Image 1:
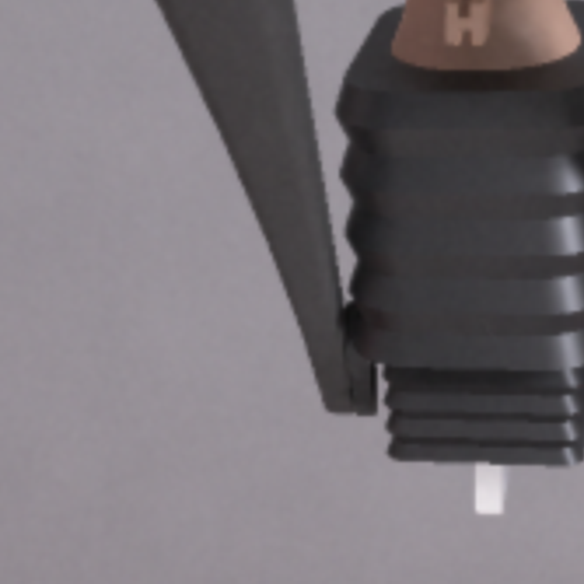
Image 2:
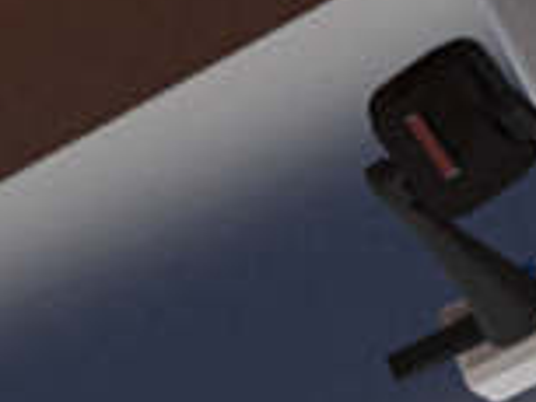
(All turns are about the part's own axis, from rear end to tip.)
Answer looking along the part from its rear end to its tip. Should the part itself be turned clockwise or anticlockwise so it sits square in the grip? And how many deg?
Anticlockwise, 7°

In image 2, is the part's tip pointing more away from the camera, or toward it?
Toward

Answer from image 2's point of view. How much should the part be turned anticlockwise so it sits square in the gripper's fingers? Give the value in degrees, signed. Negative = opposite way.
-7
